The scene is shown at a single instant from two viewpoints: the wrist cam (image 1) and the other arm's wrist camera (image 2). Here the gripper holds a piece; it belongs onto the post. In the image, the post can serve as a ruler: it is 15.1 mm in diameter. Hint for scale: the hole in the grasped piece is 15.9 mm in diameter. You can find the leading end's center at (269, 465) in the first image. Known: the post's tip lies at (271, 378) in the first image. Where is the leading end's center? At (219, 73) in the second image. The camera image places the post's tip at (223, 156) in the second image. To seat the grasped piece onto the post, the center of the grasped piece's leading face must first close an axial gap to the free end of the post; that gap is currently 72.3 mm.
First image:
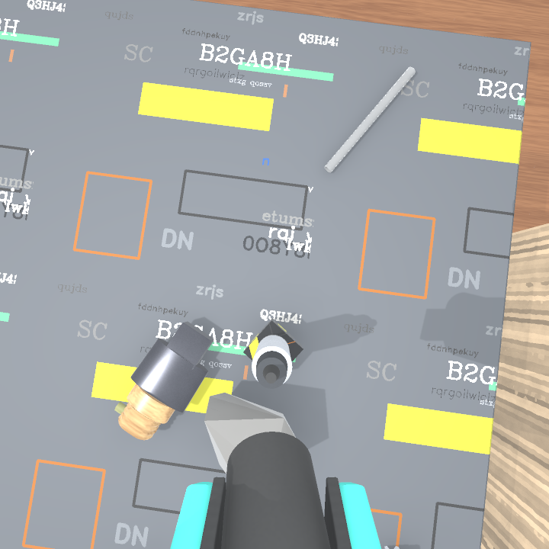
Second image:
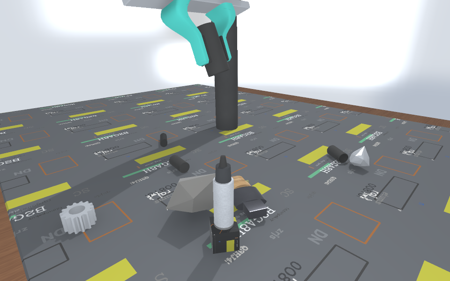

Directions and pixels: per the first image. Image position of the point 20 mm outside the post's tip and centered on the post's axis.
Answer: (269, 390)
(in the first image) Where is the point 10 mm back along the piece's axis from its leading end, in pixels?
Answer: (272, 508)
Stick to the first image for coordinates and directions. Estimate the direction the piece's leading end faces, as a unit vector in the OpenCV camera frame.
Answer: [-0.07, -0.29, 0.95]
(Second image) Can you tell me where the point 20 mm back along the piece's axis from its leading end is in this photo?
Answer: (210, 48)
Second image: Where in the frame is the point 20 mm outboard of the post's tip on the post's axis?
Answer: (222, 135)
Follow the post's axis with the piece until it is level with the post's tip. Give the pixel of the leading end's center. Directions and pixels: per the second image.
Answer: (220, 156)
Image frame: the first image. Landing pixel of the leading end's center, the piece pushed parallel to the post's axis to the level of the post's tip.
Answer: (273, 383)
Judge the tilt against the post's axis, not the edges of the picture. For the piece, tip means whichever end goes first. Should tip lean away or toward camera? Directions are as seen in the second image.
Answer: away
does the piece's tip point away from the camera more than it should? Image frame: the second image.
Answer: no
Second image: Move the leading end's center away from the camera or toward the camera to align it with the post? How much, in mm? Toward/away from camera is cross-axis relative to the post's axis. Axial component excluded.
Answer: 0.5 mm toward
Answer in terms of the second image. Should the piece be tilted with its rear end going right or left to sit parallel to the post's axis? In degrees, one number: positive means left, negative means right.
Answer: -19
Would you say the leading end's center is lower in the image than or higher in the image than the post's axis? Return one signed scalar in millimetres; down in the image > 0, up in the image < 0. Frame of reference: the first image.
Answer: 2.1
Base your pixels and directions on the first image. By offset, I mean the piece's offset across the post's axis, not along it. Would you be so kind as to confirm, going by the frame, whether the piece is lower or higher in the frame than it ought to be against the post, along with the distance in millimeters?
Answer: Lower, 2.1 mm
